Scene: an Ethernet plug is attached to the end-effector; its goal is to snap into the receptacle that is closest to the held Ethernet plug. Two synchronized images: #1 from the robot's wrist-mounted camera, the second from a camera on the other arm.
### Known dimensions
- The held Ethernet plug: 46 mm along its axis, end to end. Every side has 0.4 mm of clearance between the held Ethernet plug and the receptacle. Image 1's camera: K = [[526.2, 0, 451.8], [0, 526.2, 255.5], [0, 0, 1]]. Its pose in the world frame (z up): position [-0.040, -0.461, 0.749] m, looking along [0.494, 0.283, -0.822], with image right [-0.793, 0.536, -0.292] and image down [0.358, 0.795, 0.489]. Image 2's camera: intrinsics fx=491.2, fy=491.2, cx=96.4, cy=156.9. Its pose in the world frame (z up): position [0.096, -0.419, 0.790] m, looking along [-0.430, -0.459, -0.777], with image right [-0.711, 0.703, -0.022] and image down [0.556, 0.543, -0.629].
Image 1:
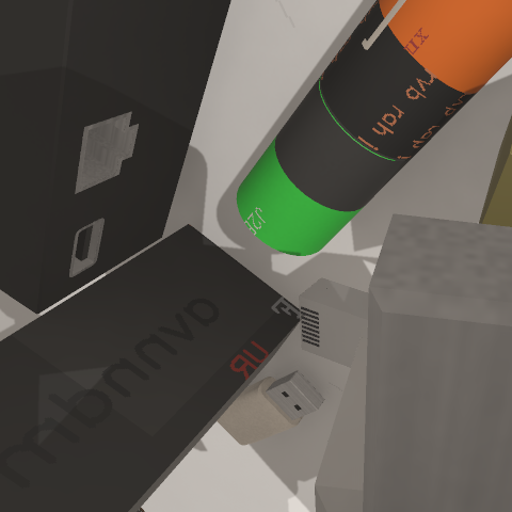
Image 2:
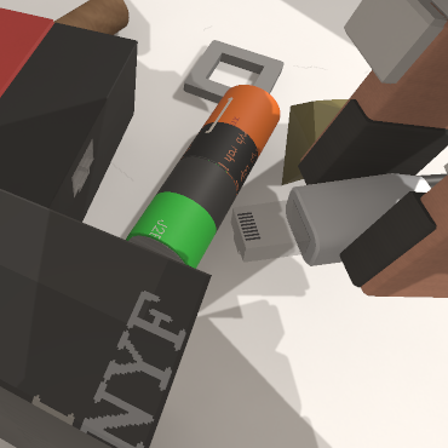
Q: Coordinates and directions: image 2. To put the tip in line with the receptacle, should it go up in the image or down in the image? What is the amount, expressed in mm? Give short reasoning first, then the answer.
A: Tip at [237, 234], receptacle at [83, 167]
Gap along the axis ≈ 42.7 mm
Pushed straight in, it lands at [76, 184]
Its miss has a component of 18.1 px down in the image
Scale that way ≈ 3.76 px/mm
Offset = 18.1 / 3.76 = 4.8 mm
Final answer: Up, 4.8 mm
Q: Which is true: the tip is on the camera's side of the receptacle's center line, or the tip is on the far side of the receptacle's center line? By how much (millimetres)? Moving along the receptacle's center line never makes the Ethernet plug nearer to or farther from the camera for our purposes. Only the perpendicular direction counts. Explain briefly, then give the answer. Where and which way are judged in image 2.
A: Image 2: tip at [237, 234], receptacle at [83, 167]
Image 1: tip at [310, 313], receptacle at [103, 152]
Let g be the gap along the axis, d the offset away from image 2's camera, and s the offset downward in image 2
s ≈ 4.8 mm
In image 2 it looks 40.7 mm out along the axis: 0.96 g + 0.27 d - 0.01 s = 40.7
In image 1 it looks 2.2 mm across the axis (down is positive): -0.99 d + 0.16 s = 2.2
Solving: g = 42.9 mm, d = -1.4 mm
Final answer: Camera's side, 1.4 mm
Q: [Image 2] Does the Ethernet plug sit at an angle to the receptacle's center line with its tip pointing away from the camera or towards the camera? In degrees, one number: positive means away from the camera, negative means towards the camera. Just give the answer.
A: -11
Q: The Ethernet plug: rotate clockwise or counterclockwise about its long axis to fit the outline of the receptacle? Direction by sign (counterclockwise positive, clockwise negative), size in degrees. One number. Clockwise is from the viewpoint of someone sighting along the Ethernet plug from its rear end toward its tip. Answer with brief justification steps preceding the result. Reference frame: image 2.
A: Across its tip, its midline runs from [231, 215] to [244, 255]
Matched to the receptacle, that would run from [231, 214] to [244, 255]
So it's rolled about 1° clockwise
Final answer: 1
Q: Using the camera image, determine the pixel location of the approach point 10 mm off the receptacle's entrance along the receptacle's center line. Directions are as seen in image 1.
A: [154, 188]
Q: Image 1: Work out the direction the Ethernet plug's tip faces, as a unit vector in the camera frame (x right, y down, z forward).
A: [-0.92, -0.27, 0.27]
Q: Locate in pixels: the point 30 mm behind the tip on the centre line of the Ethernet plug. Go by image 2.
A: [361, 217]
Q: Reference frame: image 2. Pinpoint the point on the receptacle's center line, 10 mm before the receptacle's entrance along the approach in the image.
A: [118, 178]
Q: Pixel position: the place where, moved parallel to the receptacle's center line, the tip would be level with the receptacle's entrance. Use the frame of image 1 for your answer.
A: [106, 171]
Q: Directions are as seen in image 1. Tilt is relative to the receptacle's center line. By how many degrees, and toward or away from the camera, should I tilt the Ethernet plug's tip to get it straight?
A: 24 degrees, toward the camera.
